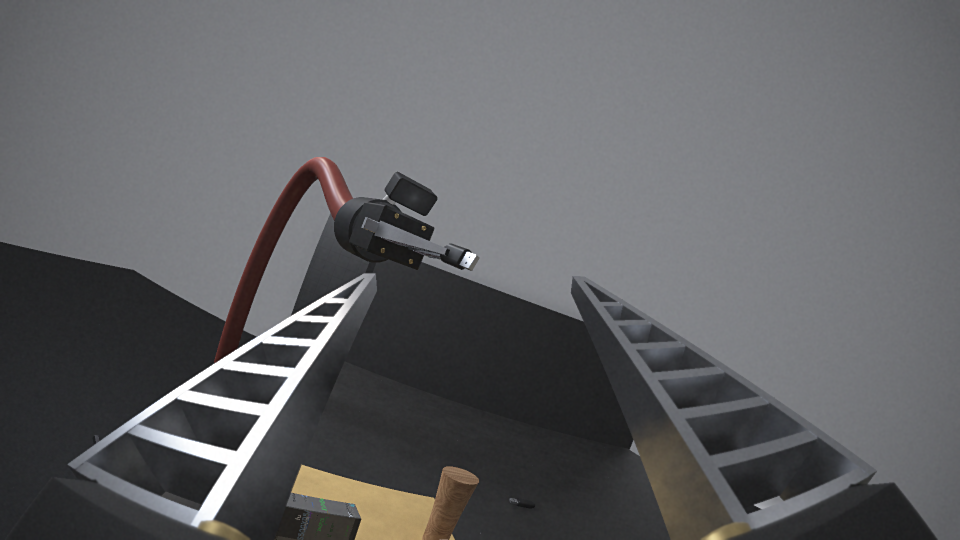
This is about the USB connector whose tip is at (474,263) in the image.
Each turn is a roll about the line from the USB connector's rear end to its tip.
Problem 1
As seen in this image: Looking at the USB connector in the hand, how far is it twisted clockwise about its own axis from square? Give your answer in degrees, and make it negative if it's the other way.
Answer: 10.8
